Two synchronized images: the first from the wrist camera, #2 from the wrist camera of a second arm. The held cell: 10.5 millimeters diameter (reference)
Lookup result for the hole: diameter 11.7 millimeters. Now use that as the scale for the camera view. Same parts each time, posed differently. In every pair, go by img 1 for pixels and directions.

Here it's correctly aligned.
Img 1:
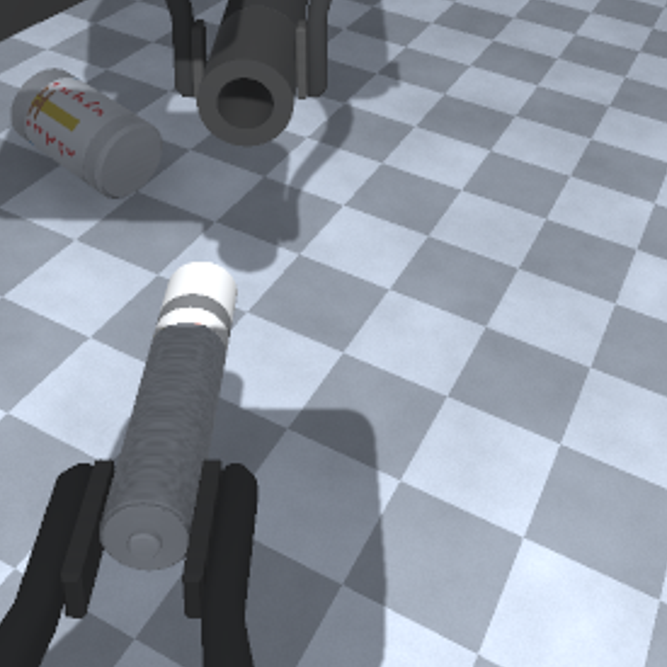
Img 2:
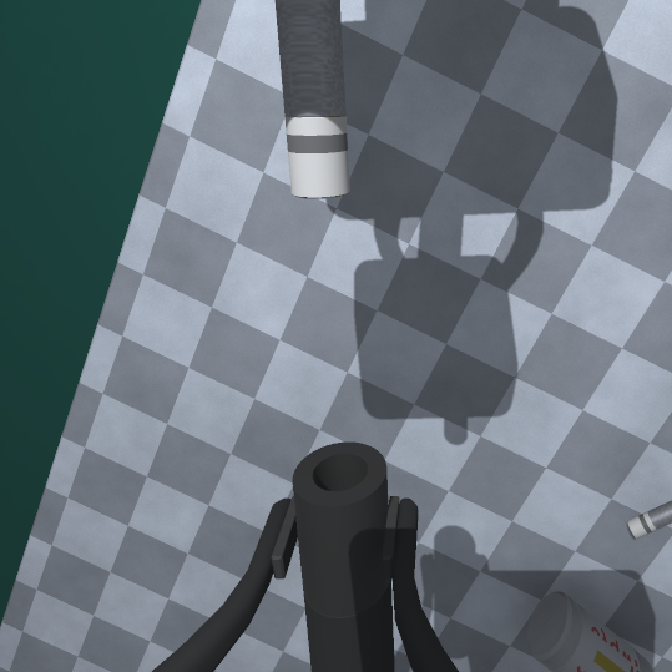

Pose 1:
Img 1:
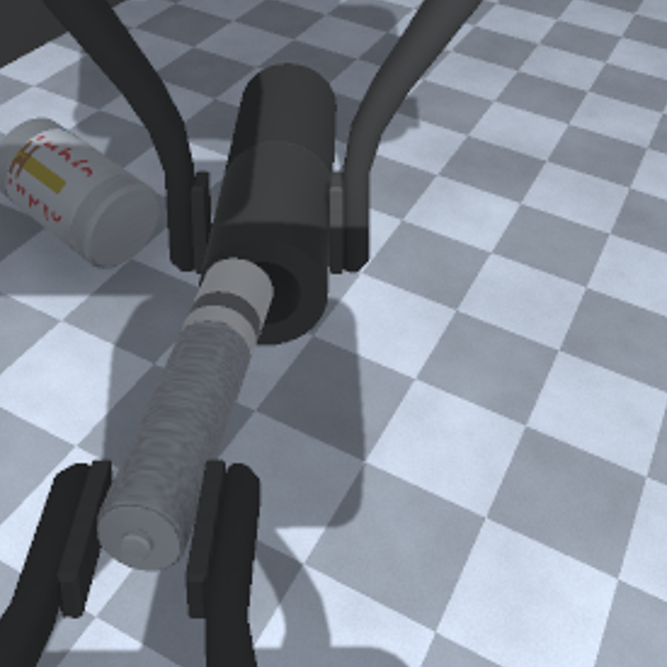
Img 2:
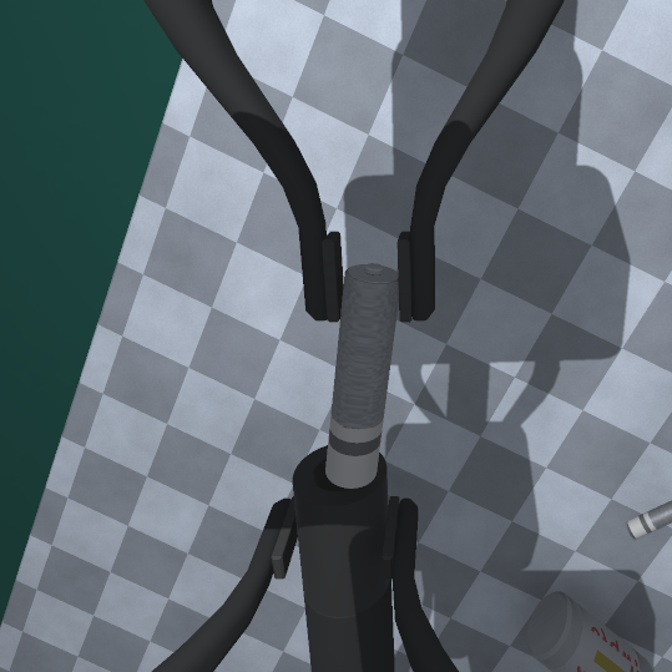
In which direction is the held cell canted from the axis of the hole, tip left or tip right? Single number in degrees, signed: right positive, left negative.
8
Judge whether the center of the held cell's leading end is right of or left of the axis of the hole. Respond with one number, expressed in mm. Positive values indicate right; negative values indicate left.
-3.8
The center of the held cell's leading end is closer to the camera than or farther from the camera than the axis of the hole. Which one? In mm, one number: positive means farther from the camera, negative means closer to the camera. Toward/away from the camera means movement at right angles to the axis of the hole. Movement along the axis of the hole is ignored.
-3.3
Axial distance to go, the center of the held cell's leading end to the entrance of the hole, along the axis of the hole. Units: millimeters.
3.2 mm

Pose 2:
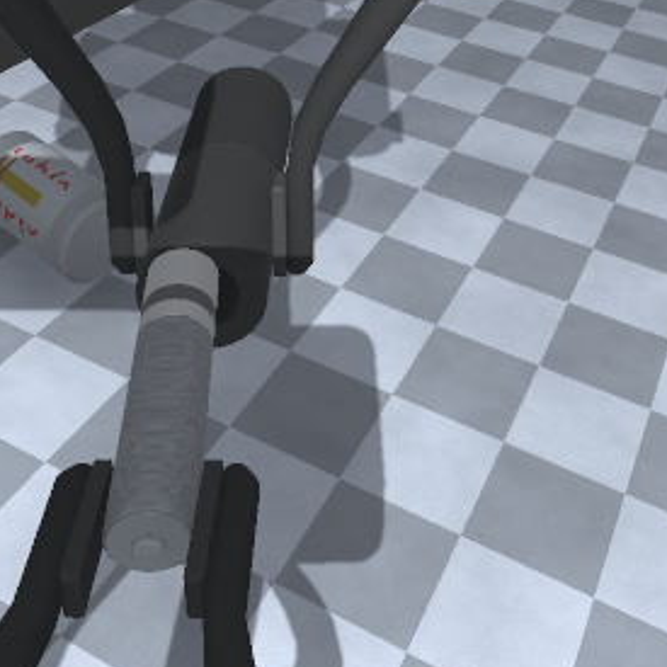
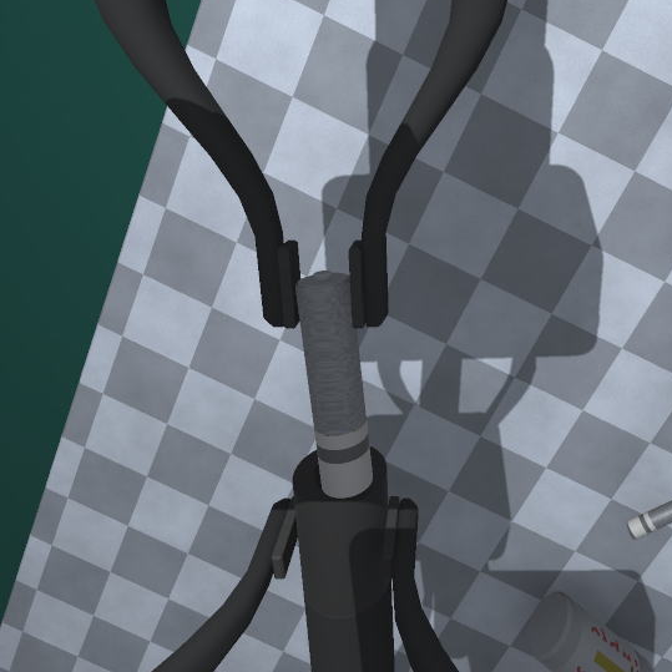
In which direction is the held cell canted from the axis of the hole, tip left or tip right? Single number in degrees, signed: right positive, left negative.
-5
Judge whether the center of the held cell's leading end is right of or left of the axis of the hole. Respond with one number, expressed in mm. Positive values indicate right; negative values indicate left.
-3.3
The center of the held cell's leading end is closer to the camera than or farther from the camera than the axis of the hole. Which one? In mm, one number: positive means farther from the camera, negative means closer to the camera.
-3.4
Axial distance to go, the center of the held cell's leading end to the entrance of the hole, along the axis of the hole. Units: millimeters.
0.7 mm

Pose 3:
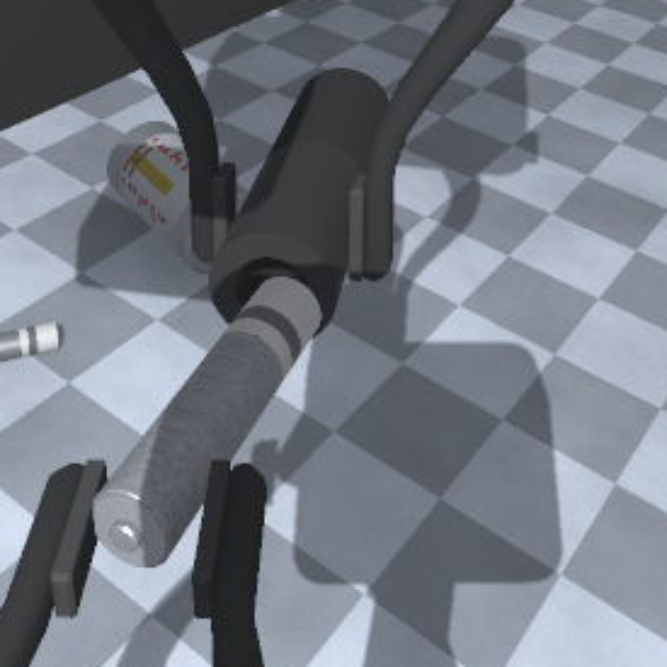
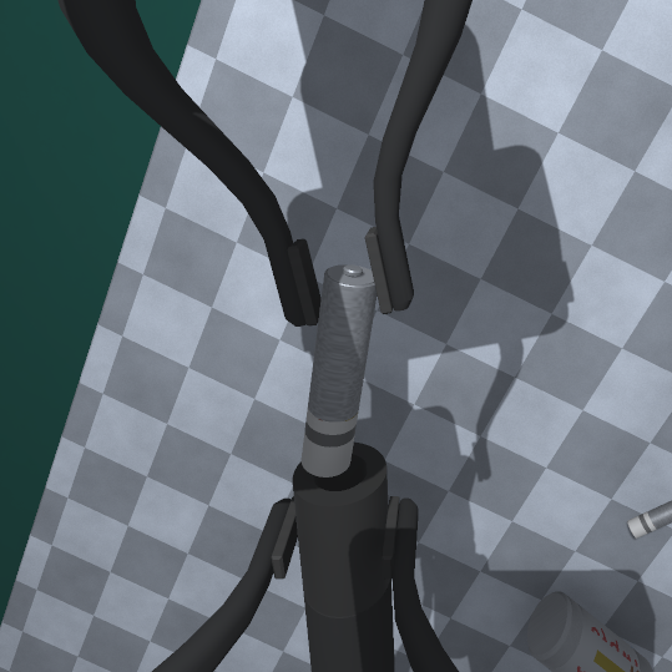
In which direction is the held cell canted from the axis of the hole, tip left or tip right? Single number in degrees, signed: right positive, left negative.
10
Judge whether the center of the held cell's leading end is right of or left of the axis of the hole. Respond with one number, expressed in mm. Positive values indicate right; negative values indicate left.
3.3
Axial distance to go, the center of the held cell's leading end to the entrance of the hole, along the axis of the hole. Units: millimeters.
2.0 mm

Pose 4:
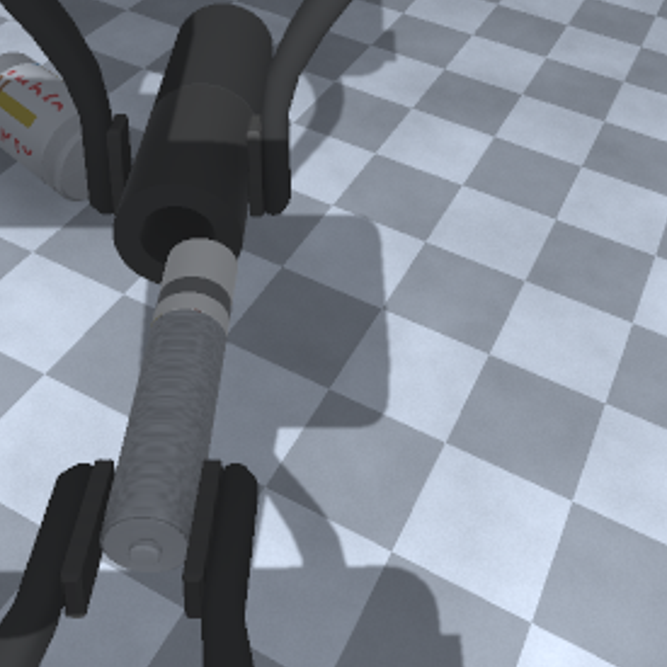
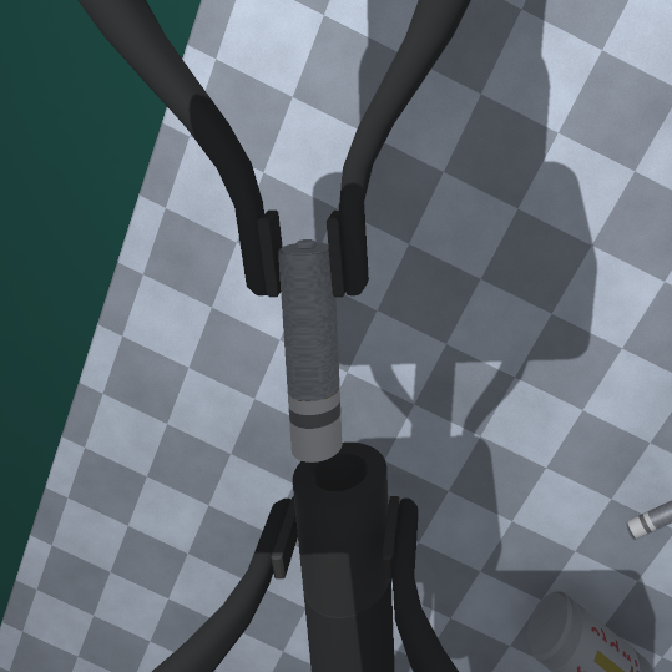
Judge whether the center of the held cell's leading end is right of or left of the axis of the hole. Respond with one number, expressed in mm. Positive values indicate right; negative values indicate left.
4.6
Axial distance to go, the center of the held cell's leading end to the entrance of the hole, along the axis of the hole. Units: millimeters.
5.8 mm

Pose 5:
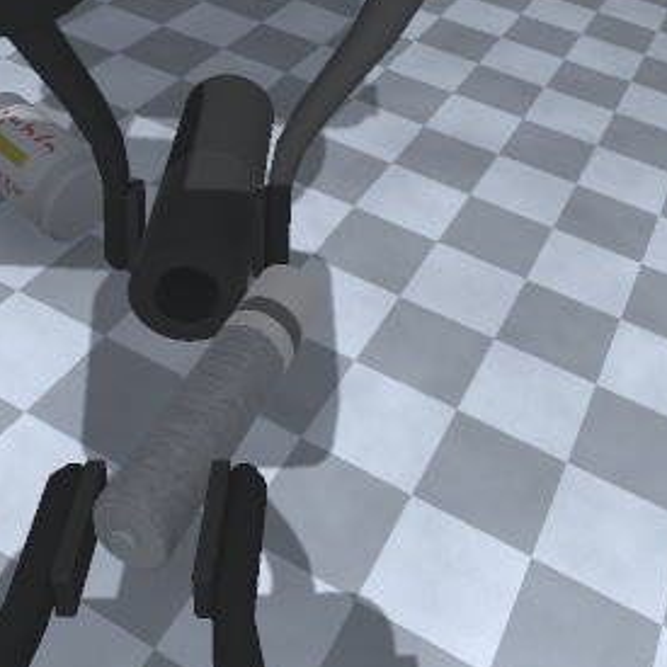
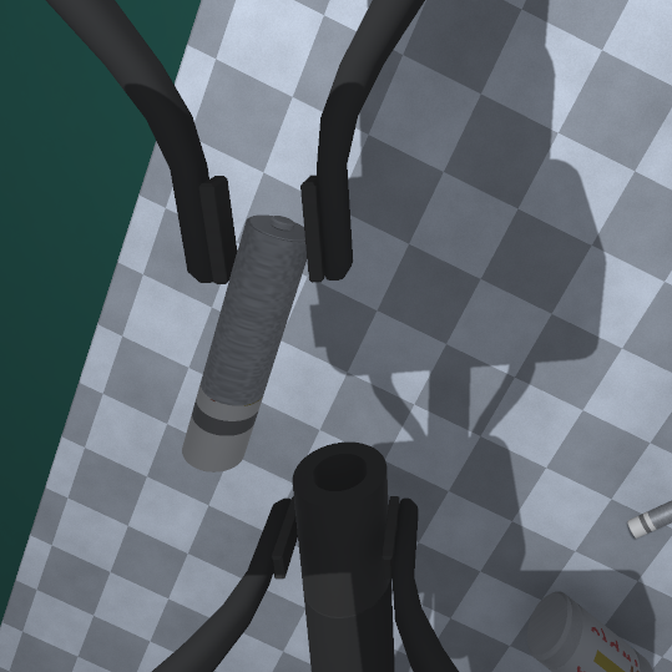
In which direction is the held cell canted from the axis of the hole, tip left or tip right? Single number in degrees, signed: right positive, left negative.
20
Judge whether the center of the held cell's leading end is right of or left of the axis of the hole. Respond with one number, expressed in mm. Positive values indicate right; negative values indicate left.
16.2
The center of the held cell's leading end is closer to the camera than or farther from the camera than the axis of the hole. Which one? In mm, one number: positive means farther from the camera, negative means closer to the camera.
-18.2
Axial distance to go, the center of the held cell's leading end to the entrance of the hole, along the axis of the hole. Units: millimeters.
17.4 mm
